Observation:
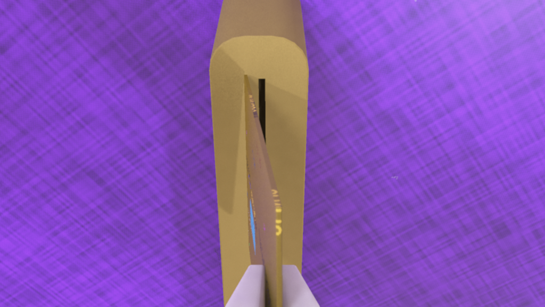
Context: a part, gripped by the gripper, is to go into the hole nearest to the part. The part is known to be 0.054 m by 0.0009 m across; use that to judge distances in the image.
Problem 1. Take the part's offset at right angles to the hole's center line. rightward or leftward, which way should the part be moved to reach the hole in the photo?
rightward
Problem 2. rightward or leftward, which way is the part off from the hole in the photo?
leftward
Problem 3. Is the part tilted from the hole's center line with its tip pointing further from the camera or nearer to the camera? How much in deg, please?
further, 12.8 deg
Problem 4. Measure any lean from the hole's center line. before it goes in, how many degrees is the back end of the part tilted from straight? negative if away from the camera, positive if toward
+12.8°
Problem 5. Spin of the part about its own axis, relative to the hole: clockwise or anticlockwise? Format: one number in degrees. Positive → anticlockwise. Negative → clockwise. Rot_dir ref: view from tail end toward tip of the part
0.0
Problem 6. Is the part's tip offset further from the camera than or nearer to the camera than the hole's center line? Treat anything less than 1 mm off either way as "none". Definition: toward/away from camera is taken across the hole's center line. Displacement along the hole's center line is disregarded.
nearer
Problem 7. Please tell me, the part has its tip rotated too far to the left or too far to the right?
Too far to the left.
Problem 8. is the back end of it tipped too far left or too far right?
right
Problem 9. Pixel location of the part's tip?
[247, 164]
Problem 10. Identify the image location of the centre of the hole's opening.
[262, 160]
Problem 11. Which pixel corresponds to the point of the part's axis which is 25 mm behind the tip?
[253, 200]
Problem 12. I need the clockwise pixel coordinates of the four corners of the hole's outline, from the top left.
[258, 79], [265, 79], [266, 228], [260, 228]
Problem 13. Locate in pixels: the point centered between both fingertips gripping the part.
[272, 286]
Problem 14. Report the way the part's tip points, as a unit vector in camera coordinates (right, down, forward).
[-0.10, -0.35, 0.93]
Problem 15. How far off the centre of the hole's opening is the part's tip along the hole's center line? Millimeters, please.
7.1 mm
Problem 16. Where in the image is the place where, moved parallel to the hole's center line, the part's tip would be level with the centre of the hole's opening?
[248, 151]
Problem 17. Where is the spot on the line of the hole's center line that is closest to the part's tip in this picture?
[262, 173]
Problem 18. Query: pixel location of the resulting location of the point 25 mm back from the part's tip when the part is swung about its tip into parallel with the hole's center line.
[244, 218]
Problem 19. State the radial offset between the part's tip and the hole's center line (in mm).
5.2 mm
